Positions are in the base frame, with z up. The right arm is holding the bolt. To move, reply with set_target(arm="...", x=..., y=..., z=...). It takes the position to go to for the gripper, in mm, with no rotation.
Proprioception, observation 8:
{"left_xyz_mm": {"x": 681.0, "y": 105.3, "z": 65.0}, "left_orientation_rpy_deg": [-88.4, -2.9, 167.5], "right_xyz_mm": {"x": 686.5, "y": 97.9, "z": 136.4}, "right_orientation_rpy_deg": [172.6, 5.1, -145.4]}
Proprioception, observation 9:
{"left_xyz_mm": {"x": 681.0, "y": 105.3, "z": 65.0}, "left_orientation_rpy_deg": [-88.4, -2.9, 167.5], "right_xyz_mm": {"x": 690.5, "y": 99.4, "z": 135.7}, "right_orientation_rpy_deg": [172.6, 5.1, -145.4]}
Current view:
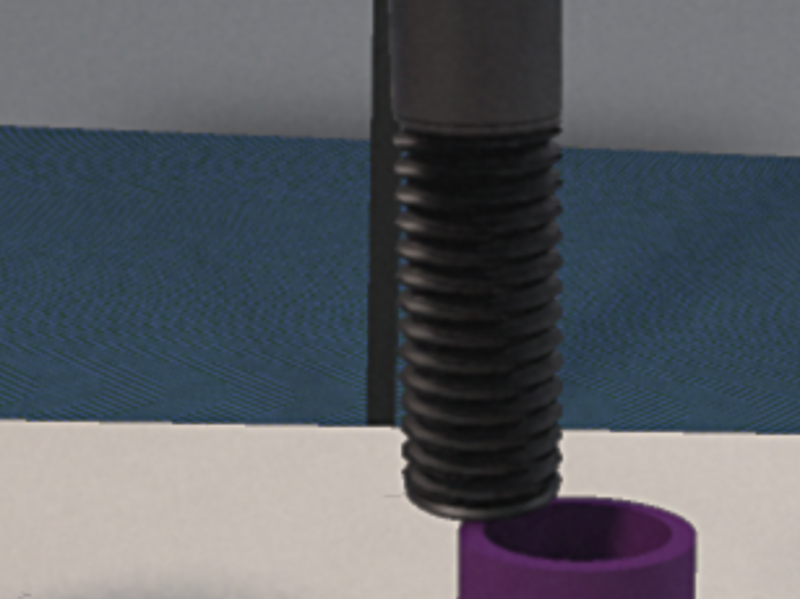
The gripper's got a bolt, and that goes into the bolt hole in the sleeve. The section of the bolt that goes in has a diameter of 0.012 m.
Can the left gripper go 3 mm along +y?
set_target(arm="left", x=681.0, y=108.3, z=65.0)
